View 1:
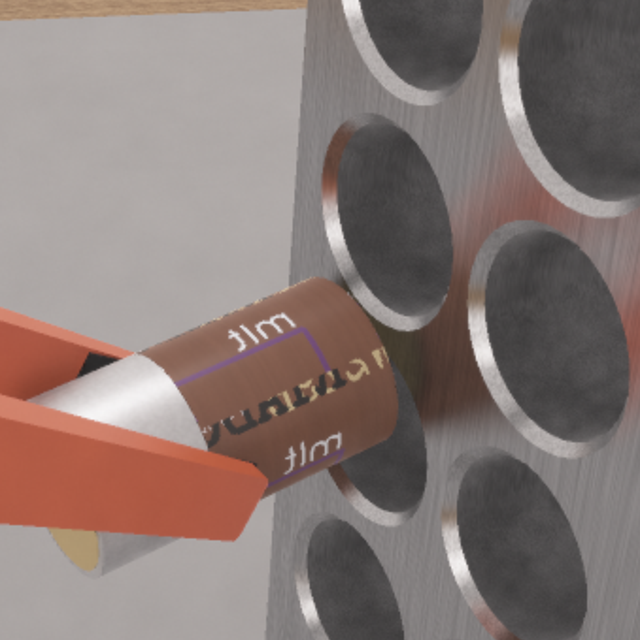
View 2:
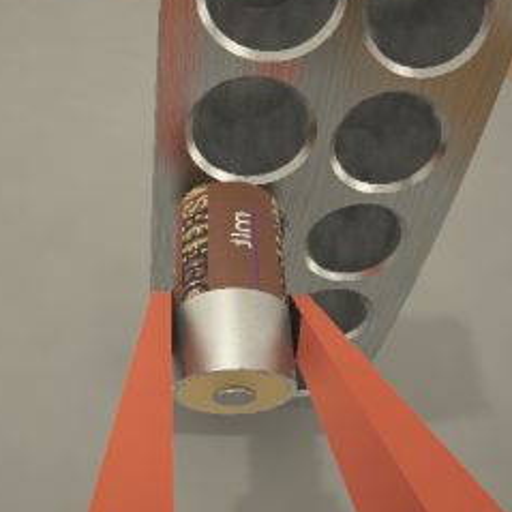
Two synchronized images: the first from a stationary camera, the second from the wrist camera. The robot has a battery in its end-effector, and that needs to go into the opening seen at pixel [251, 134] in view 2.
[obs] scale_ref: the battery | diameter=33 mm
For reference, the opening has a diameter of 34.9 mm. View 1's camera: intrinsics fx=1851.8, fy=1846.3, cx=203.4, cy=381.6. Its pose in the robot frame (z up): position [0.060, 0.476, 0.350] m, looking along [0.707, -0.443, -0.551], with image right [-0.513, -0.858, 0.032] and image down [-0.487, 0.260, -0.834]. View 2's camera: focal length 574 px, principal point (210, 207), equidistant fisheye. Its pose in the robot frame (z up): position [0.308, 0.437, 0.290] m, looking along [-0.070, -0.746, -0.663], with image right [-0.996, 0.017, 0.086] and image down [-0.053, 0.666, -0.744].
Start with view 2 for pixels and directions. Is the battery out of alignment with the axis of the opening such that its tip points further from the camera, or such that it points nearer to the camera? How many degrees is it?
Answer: nearer, 8 deg
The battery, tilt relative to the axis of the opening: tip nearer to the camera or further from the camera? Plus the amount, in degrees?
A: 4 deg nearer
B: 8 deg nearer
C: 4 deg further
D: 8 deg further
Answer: B
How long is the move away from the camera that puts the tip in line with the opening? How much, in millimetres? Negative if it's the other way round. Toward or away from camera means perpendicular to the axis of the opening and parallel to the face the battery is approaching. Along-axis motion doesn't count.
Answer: -28.6
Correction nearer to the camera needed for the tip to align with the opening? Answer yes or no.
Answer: yes
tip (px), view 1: (346, 359)
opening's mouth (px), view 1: (384, 223)
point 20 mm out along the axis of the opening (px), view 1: (287, 249)
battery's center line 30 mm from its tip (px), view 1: (208, 422)
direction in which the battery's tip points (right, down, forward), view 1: [0.85, -0.38, 0.37]
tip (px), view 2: (227, 214)
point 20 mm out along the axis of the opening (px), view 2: (257, 176)
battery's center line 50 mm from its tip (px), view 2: (232, 357)
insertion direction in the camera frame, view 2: [-0.02, -0.67, 0.75]
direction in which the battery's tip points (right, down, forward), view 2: [-0.01, -0.77, 0.64]
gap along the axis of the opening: 2.5 mm
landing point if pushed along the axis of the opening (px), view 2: (227, 209)
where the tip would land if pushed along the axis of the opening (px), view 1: (357, 356)
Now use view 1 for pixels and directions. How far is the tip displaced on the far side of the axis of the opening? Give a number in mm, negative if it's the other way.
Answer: 21.0
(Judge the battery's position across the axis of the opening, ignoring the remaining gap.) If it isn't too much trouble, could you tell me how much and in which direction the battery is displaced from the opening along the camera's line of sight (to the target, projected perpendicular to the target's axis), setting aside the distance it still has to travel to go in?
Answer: 21.0 mm away from the camera
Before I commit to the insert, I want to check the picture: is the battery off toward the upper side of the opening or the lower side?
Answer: It's off toward the lower side in the picture.
